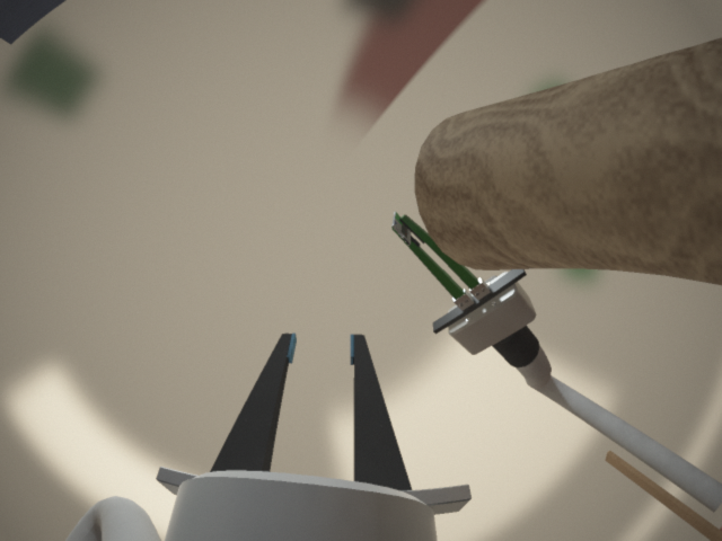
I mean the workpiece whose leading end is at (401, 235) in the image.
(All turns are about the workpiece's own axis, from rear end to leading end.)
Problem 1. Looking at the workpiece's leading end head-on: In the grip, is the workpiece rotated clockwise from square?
yes

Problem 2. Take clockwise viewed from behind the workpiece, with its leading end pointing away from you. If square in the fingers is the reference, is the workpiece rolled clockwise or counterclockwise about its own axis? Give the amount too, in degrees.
6° counterclockwise

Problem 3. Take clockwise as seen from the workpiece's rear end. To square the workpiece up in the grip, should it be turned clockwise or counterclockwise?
clockwise
